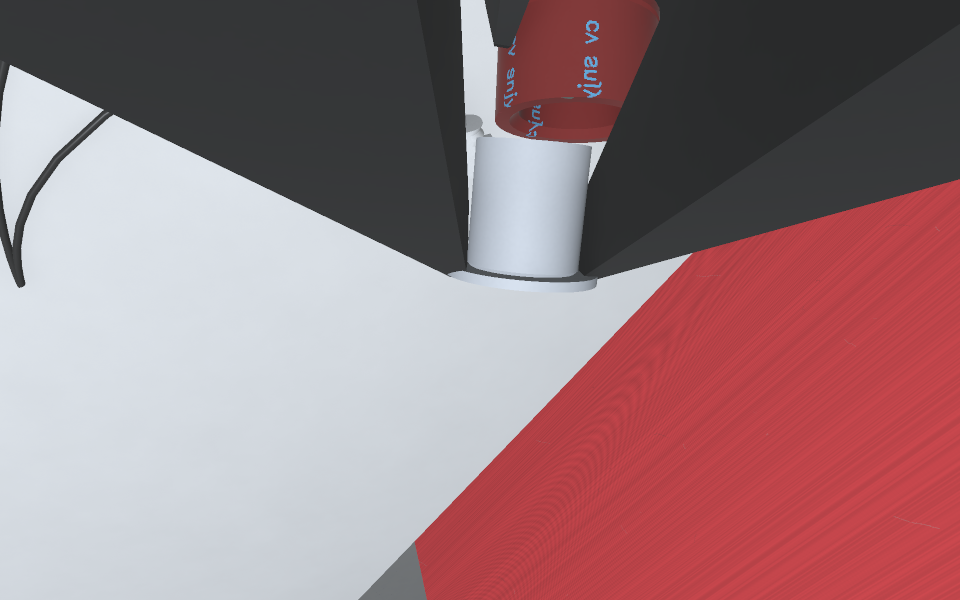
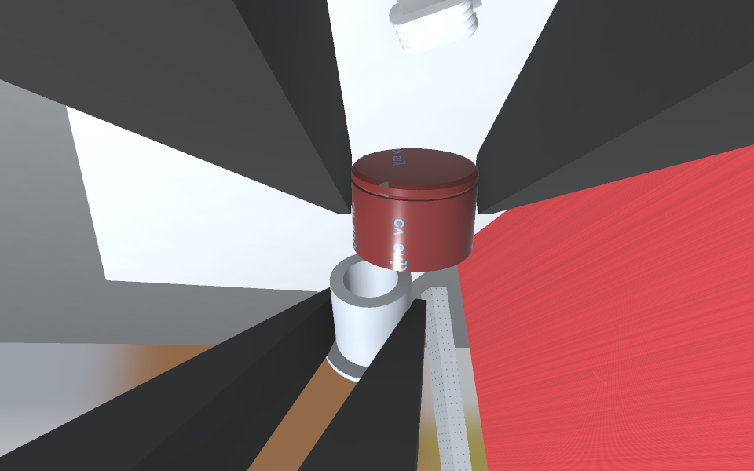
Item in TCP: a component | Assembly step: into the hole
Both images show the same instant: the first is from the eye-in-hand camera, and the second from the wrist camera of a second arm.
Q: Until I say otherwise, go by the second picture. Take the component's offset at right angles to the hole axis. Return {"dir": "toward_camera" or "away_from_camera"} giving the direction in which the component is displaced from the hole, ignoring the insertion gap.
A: {"dir": "toward_camera"}
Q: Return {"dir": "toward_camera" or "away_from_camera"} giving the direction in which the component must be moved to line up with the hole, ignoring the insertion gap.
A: {"dir": "away_from_camera"}
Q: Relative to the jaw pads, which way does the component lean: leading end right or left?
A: Right
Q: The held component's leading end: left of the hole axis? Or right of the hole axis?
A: Left
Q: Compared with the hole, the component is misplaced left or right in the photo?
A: Left
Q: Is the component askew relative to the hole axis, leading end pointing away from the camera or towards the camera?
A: Towards
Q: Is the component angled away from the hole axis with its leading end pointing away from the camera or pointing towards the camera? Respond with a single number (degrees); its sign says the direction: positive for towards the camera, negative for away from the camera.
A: 12
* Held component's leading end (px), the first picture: (533, 142)
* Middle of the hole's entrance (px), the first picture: (573, 122)
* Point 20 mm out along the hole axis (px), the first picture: (570, 213)
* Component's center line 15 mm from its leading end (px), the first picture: (526, 216)
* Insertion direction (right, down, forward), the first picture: [0.04, -1.00, 0.00]
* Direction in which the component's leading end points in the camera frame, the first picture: [0.08, -0.98, -0.20]
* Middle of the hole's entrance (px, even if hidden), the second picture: (412, 242)
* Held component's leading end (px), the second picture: (370, 278)
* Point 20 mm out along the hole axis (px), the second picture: (410, 300)
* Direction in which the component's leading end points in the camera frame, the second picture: [-0.03, -0.79, -0.61]
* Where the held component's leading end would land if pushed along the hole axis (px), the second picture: (370, 254)
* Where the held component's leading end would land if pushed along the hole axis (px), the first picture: (535, 105)
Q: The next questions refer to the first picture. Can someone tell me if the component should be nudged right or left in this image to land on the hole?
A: It should be nudged right.
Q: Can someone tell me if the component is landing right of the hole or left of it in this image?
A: It's landing left of it.
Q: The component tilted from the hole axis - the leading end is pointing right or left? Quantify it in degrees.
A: 3° right
